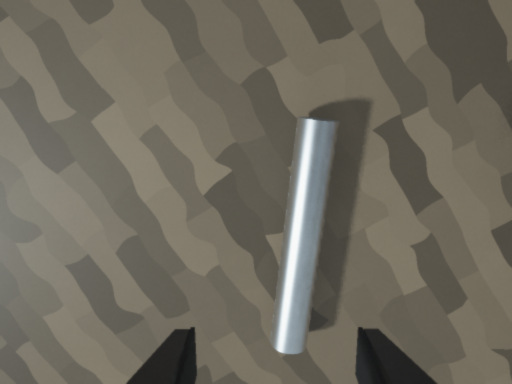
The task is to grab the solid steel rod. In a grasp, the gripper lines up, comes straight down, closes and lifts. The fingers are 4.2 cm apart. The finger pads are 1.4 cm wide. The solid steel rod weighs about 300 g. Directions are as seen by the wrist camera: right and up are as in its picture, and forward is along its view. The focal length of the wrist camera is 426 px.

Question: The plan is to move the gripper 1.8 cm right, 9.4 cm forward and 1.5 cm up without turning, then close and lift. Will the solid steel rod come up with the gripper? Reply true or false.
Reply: false

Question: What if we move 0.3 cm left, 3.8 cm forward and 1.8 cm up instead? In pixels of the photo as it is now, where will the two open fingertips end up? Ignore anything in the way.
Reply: (202, 259) and (321, 259)

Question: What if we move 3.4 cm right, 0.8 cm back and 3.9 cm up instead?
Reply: (330, 202) and (503, 202)
